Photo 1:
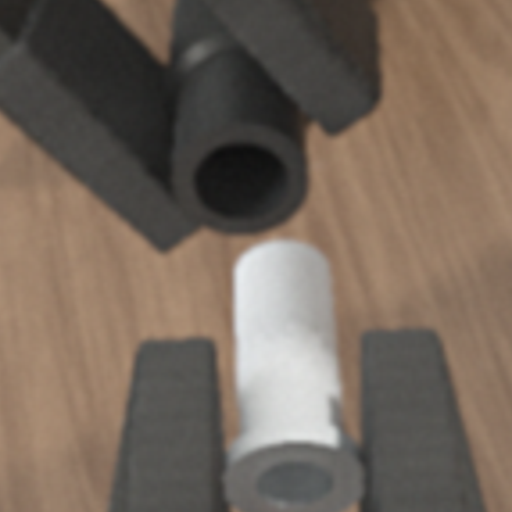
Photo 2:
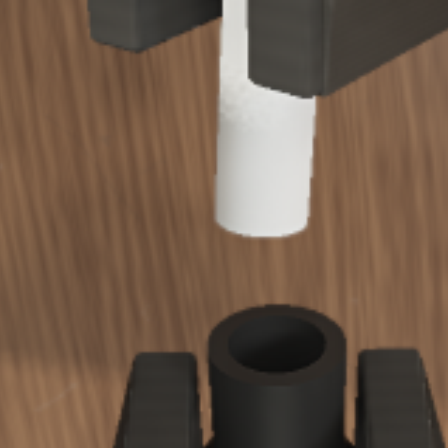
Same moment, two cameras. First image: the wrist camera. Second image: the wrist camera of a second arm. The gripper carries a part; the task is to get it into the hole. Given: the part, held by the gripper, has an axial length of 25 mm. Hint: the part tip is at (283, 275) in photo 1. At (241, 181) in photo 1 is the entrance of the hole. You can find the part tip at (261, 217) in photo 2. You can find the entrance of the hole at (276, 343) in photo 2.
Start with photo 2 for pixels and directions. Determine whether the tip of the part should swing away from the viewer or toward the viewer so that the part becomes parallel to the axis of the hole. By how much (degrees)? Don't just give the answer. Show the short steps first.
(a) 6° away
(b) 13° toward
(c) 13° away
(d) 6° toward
If it were straight, the part would be seen about 61° from end-on
It's seen about 67° from end-on
Its rear end leans 67 - 61 = 6° away from the viewer, so its tip points toward the viewer
Answer: a

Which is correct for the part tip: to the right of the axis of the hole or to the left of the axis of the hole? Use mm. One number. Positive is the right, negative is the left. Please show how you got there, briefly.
Tip at (261, 217), hole at (276, 343)
Gap along the axis ≈ 11.6 mm
Pushed straight in, it lands at (263, 317)
Its miss has a component of 12.6 px to the left
Scale that way ≈ 9.98 px/mm
Offset = 12.6 / 9.98 = 1.3 mm
Answer: -1.3

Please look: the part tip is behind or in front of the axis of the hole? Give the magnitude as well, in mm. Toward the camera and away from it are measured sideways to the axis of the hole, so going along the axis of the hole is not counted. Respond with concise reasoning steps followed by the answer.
Photo 2: tip at (261, 217), hole at (276, 343)
Photo 1: tip at (283, 275), hole at (241, 181)
Let g be the gap along the axis, d the offset away from photo 2's camera, and s the offset to the right in photo 2
s ≈ -1.3 mm
In photo 2 it looks 12.1 mm out along the axis: 0.81 g + 0.58 d = 12.1
In photo 1 it looks 3.9 mm across the axis (right is positive): 0.65 d - 0.76 s = 3.9
Solving: g = 11.7 mm, d = 4.5 mm
Answer: 4.5 mm behind

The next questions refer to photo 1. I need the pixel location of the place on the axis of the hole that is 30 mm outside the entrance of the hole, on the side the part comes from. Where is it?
(242, 387)

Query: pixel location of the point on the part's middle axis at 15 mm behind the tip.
(289, 397)

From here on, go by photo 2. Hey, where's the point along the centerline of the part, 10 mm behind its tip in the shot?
(266, 119)

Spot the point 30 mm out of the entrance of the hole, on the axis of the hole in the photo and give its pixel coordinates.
(272, 57)

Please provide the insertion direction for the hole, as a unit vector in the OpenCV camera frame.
[0.01, 0.83, 0.56]

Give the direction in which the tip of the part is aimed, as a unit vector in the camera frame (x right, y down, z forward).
[-0.06, 0.88, 0.47]

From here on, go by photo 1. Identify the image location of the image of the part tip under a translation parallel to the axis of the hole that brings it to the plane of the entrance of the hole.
(280, 203)

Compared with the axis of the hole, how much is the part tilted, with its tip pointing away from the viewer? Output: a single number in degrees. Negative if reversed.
-7

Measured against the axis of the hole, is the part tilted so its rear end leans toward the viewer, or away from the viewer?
Away
